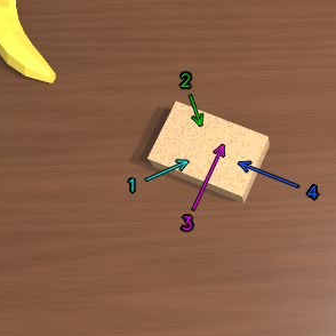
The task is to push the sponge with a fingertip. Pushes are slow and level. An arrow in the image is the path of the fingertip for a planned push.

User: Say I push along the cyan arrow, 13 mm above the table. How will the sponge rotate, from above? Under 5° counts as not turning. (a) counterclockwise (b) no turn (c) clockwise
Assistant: c
